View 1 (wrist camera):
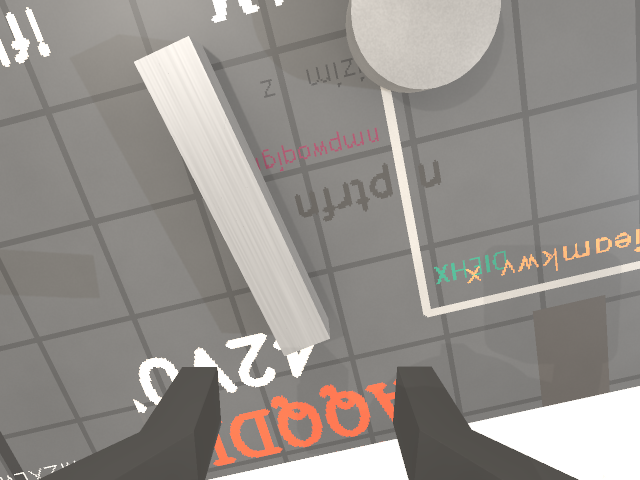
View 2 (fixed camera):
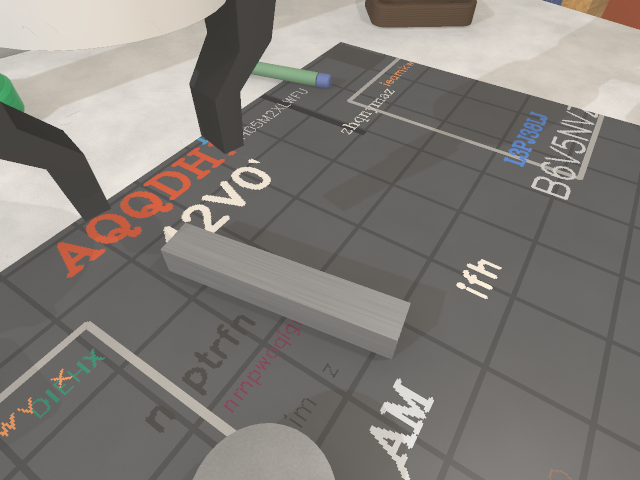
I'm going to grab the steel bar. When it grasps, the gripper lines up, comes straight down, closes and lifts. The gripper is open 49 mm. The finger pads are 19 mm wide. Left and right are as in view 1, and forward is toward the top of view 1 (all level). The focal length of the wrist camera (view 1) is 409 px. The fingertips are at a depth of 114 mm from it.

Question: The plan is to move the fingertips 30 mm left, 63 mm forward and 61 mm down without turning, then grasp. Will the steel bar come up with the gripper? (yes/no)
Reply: yes

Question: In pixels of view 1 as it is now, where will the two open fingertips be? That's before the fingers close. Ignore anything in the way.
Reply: [162, 148] and [293, 150]

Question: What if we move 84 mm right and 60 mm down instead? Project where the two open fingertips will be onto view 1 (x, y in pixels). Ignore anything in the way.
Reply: [448, 300] and [562, 301]
